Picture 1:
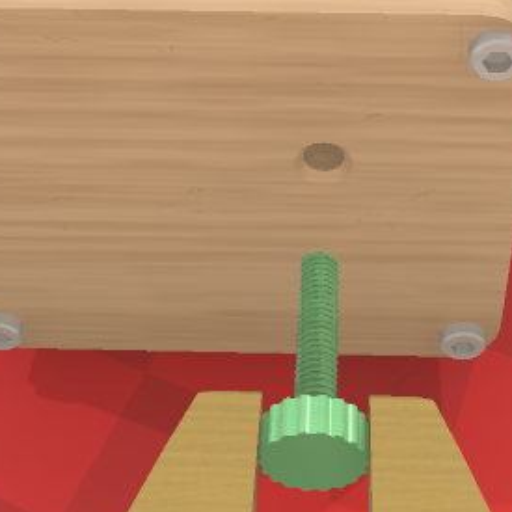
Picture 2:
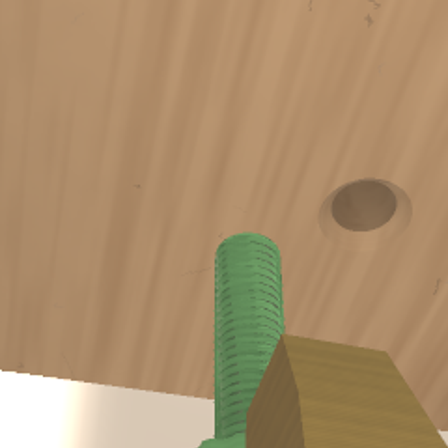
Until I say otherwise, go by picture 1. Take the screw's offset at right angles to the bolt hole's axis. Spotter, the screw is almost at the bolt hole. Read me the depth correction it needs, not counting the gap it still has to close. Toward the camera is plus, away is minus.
+10.2 mm
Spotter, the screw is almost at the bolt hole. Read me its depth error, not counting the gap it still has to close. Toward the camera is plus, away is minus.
-10.2 mm
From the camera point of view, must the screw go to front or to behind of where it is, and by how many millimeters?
To front, 10.2 mm
